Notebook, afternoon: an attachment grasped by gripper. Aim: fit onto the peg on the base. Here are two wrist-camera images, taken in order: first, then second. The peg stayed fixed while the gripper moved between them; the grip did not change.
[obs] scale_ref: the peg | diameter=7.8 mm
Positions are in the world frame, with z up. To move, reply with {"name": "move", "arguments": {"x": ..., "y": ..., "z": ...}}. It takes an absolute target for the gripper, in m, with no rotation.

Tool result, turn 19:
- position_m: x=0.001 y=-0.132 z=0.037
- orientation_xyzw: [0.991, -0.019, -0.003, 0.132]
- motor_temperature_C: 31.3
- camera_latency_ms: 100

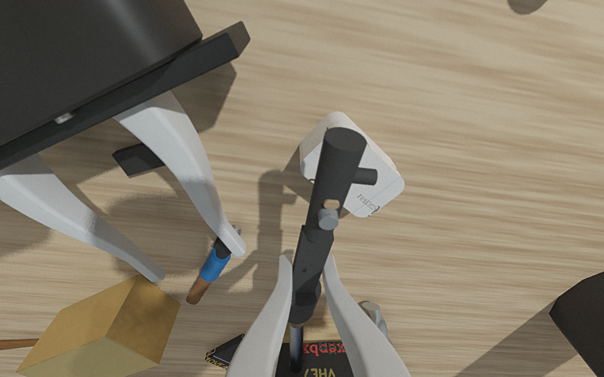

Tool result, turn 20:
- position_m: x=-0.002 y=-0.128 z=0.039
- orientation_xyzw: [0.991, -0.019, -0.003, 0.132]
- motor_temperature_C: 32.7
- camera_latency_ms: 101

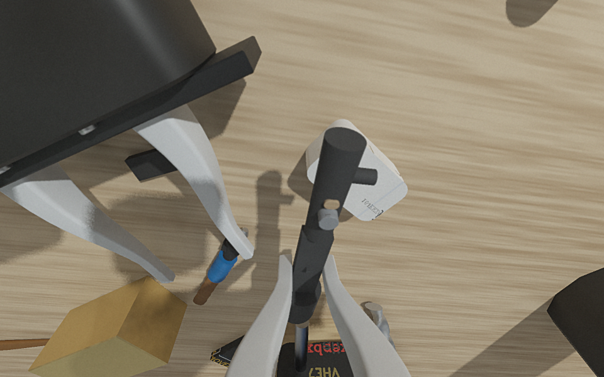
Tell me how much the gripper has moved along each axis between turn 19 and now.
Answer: x=-0.003 y=0.004 z=0.002
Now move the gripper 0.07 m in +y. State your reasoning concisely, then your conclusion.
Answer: Now at x=-0.002 y=-0.128 z=0.039
Move by x=0.000 y=0.070 z=0.000
x: -0.002 + 0.000 = -0.002
y: -0.128 + 0.070 = -0.058
z: 0.039 + 0.000 = 0.039
=> {"name": "move", "arguments": {"x": -0.002, "y": -0.058, "z": 0.039}}
